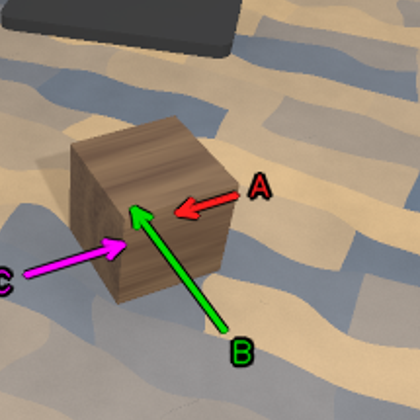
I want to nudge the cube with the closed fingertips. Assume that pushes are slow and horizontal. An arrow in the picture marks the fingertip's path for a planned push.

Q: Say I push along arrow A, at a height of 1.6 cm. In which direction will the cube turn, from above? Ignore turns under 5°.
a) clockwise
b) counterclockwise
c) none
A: c

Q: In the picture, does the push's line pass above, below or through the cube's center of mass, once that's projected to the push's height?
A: Through it

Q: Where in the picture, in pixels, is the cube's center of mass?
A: (146, 208)

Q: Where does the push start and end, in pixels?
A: From (235, 195) to (179, 212)
